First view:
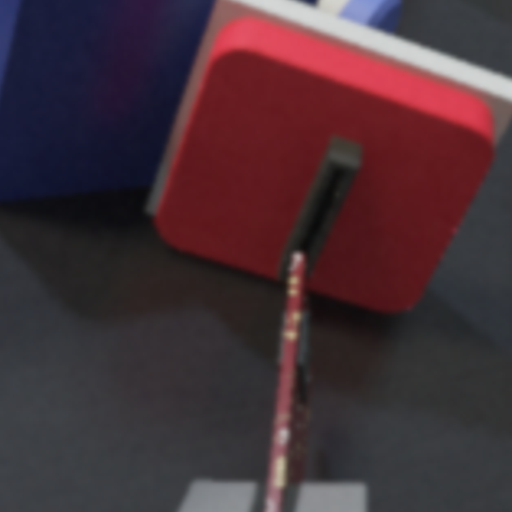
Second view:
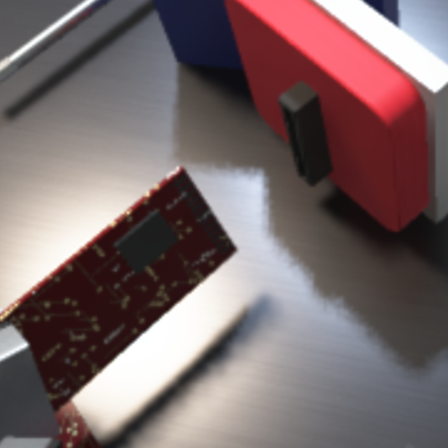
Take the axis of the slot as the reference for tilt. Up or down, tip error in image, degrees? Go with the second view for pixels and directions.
Up 2°
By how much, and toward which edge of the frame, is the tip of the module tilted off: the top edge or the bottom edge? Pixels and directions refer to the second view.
2° toward the top edge
